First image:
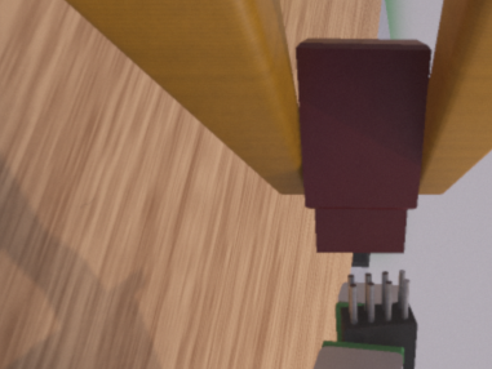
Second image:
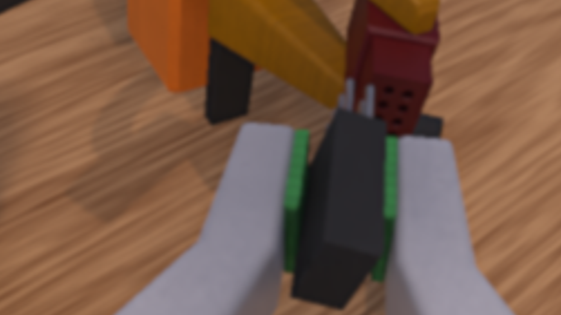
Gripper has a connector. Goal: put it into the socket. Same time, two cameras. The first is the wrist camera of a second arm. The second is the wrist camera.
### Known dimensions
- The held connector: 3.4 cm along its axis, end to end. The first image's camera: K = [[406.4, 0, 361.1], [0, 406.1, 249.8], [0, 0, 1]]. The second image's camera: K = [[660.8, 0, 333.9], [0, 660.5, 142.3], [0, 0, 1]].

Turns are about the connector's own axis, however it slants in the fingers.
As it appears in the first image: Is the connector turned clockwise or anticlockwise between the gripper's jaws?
Anticlockwise
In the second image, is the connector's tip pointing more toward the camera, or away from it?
Away
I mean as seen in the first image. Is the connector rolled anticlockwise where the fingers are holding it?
Yes
